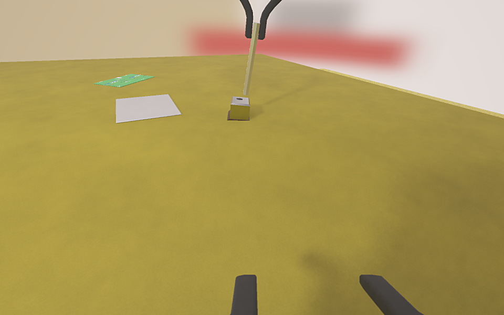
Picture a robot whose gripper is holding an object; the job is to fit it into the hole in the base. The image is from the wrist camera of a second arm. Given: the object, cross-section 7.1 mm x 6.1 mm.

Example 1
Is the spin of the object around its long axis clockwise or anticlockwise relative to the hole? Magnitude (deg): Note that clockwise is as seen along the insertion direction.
Hard to tell from this view: probably between 28.0° clockwise and 48.0° anticlockwise. I'd look again from closer, or from another side.
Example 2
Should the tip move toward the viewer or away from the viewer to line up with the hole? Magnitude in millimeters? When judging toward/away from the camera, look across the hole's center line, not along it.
Can't tell exactly from this view: probably between 15.0 mm toward and 1.0 mm away. A closer look or another angle would help.
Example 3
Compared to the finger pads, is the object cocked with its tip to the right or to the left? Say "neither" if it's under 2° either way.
Left
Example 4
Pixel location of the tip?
[245, 93]
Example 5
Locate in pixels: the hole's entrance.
[239, 99]
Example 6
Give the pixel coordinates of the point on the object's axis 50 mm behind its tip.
[252, 48]
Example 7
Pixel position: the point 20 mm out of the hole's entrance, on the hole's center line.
[241, 81]
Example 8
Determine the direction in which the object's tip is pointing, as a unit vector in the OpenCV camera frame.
[-0.17, 0.79, 0.59]
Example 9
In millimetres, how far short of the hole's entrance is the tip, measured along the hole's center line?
6.6 mm
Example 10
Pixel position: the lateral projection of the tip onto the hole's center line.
[240, 93]
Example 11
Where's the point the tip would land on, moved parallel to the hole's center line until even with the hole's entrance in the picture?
[245, 99]
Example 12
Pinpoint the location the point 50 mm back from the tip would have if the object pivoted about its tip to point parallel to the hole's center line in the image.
[250, 47]
